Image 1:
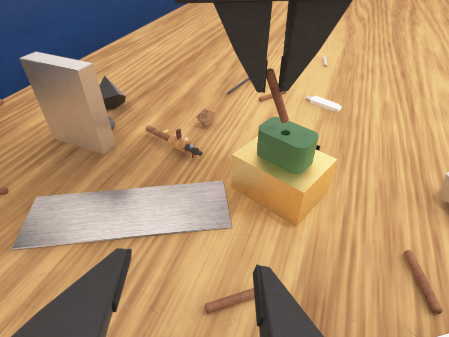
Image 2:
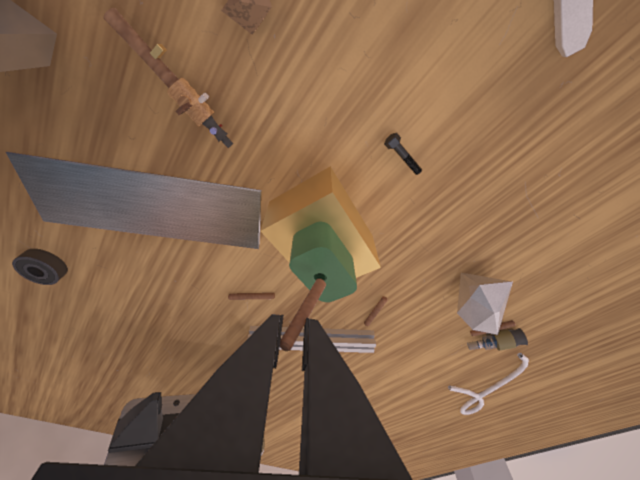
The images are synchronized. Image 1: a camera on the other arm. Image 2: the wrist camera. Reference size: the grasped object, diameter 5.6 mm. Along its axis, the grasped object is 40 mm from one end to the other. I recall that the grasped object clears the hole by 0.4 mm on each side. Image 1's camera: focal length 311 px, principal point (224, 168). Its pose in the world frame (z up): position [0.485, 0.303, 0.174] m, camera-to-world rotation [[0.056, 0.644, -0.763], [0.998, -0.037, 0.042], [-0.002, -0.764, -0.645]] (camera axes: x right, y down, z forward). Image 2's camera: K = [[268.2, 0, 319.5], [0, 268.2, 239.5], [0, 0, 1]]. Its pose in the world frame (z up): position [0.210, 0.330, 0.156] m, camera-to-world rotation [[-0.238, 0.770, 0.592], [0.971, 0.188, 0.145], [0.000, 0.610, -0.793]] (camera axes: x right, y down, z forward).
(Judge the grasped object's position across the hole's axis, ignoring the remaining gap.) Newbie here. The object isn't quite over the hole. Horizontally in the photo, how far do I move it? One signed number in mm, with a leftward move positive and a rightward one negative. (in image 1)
-1 mm
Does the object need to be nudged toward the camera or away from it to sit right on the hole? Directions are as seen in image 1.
Toward it
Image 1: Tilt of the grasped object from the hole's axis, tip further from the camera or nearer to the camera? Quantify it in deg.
8 degrees further
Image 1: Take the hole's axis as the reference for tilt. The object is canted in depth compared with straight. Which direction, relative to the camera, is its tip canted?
Away from the camera
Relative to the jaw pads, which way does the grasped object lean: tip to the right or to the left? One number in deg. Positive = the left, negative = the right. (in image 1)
-22
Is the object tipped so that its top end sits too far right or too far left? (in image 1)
left
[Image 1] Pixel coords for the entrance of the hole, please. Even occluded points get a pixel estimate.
(285, 132)
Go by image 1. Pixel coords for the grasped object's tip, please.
(285, 121)
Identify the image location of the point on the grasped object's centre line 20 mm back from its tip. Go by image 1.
(277, 97)
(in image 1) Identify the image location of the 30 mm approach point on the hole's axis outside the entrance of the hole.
(291, 91)
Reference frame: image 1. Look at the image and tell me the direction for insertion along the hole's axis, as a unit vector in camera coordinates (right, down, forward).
[0.00, 0.76, 0.65]
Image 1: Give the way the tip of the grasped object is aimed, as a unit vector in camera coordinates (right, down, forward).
[0.37, 0.67, 0.64]
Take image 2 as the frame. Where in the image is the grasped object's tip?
(321, 282)
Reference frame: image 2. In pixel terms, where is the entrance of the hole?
(319, 278)
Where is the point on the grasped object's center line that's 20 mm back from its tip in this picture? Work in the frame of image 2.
(304, 311)
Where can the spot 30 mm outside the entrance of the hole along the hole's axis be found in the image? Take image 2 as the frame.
(319, 327)
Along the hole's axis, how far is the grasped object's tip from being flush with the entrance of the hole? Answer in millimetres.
7 mm
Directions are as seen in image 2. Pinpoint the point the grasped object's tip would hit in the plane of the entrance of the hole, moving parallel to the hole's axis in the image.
(321, 273)
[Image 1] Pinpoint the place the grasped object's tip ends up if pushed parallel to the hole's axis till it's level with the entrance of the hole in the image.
(284, 129)
